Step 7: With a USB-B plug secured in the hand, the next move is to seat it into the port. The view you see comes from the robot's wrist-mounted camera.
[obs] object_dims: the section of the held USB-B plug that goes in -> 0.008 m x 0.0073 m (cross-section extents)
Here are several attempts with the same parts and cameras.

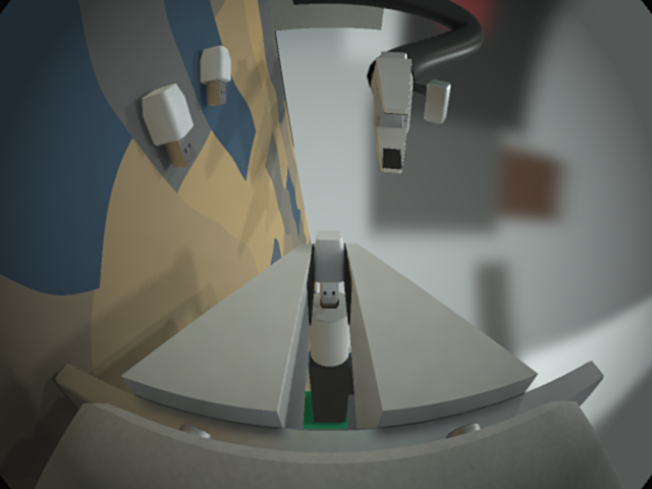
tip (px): [329, 299]
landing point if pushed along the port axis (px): [329, 303]

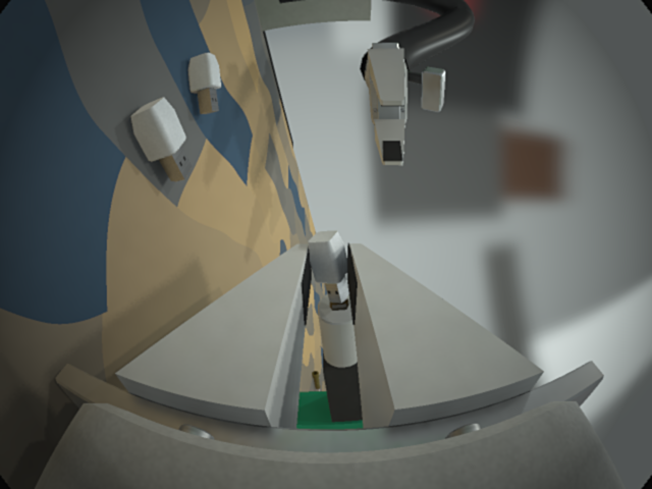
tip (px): [338, 297]
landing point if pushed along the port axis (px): [339, 302]

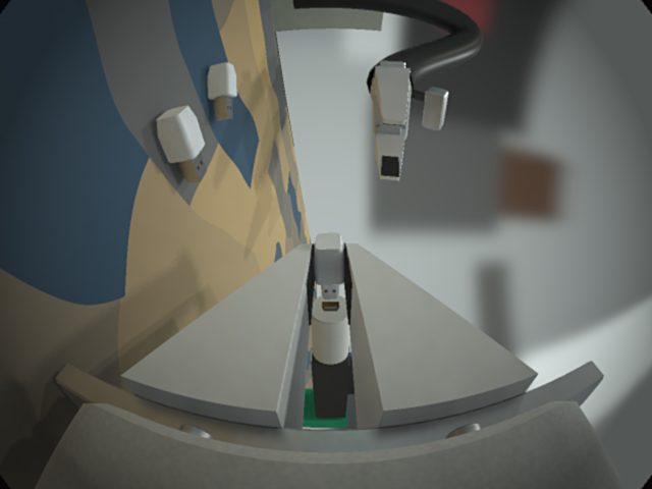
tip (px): [330, 293]
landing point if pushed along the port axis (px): [330, 309]

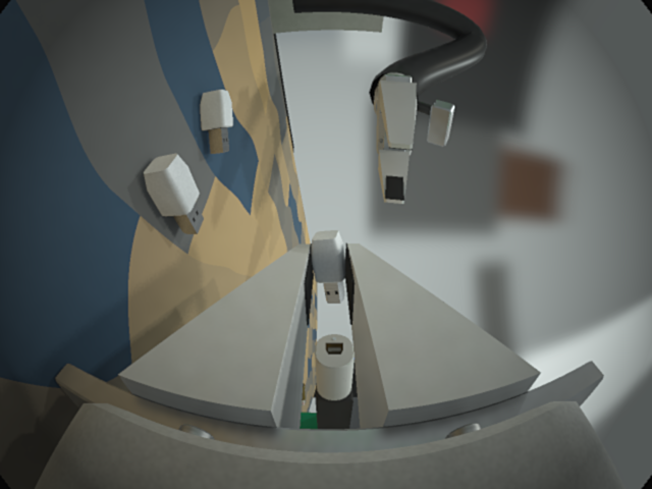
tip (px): [335, 299]
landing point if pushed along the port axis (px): [334, 343]

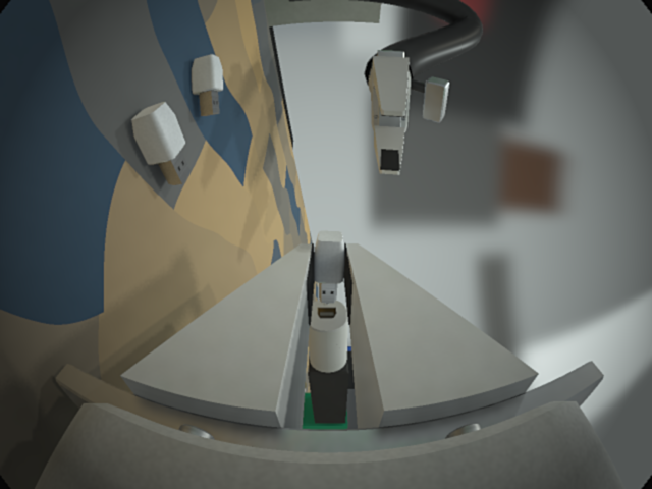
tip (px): [327, 298]
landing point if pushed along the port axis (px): [328, 310]

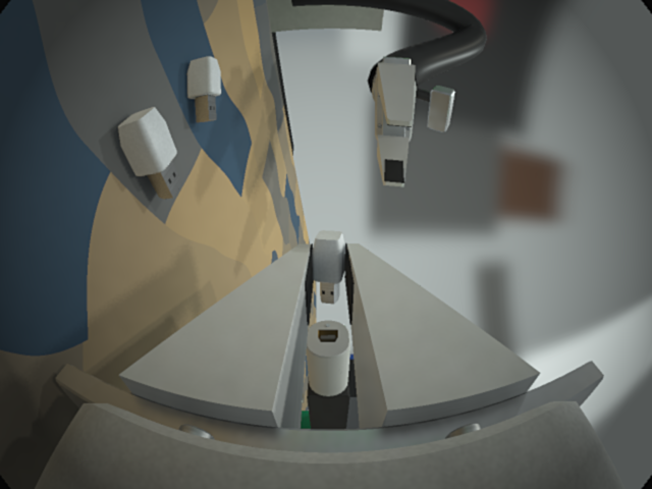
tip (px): [329, 299]
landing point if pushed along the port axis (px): [329, 319]

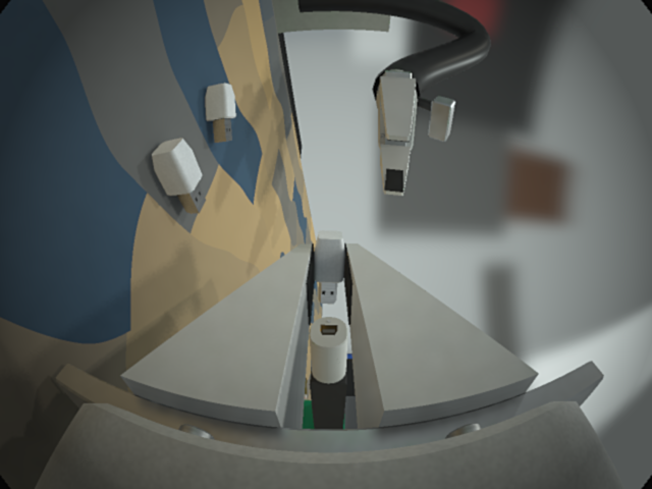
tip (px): [327, 299]
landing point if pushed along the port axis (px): [327, 335]

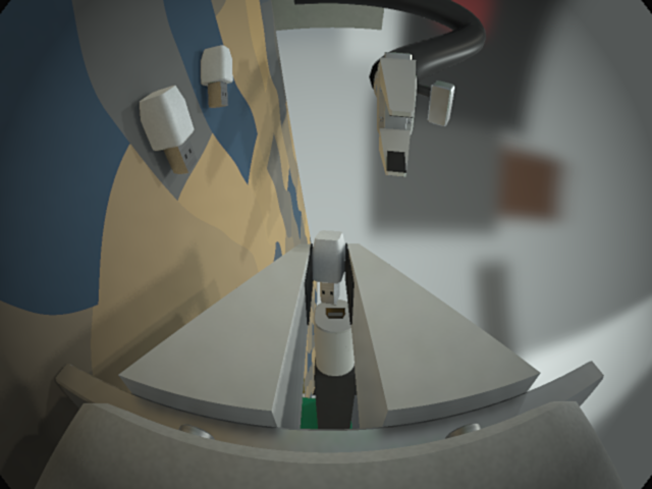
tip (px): [329, 299]
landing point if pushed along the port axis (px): [329, 307]
